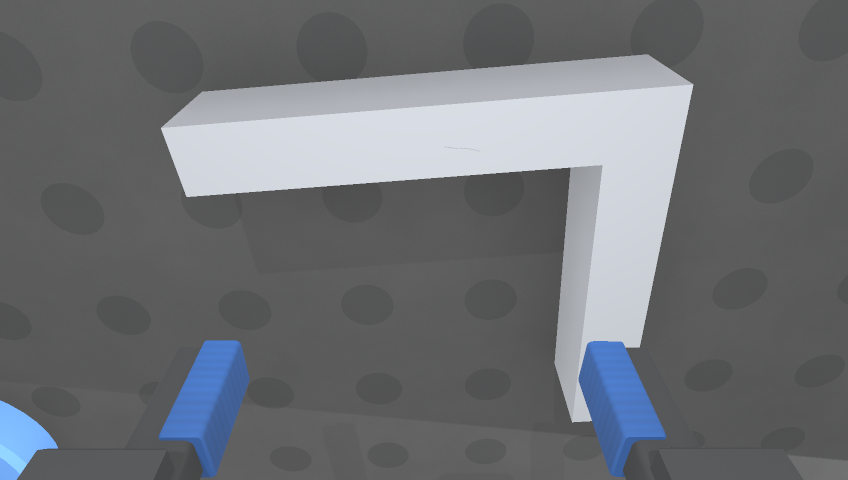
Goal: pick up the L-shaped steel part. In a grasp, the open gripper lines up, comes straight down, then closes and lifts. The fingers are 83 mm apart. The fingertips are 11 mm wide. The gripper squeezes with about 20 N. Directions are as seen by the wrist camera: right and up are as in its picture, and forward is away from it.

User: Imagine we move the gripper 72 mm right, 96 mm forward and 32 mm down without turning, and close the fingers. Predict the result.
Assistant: It swings in the fingers, since they grip too far from its center of mass.

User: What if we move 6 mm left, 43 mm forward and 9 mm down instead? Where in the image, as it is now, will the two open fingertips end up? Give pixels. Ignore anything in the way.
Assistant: [274, 356] and [525, 356]

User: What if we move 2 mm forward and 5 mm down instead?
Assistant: [249, 377] and [579, 377]
